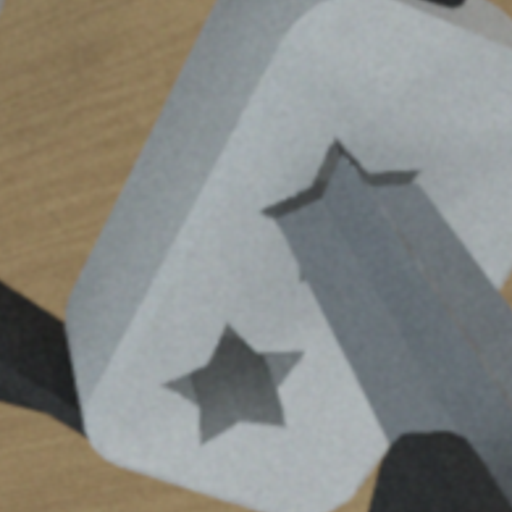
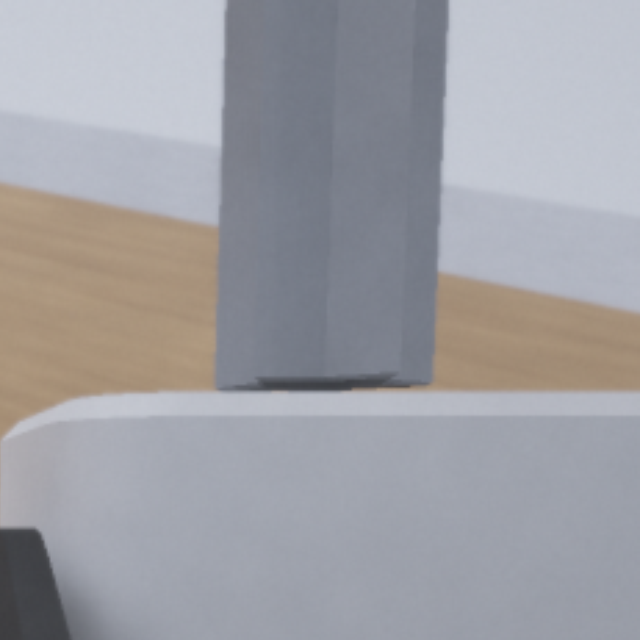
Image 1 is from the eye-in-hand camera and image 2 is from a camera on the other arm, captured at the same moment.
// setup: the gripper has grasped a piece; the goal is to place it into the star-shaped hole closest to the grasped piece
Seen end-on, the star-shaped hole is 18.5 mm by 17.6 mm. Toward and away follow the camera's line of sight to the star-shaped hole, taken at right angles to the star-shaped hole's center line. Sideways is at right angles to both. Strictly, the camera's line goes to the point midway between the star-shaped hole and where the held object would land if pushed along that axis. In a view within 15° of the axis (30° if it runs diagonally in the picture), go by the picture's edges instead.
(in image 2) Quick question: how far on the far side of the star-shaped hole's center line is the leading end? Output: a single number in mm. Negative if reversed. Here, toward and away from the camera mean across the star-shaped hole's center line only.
0.2
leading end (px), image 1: (347, 221)
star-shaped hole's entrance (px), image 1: (342, 215)
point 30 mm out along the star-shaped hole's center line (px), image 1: (415, 337)
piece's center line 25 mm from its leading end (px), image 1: (408, 322)
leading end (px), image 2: (322, 386)
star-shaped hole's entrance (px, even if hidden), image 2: (322, 408)
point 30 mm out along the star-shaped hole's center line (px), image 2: (337, 11)
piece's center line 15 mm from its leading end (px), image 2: (329, 190)
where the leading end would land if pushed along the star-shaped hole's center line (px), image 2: (321, 408)
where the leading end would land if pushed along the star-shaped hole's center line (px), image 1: (343, 215)
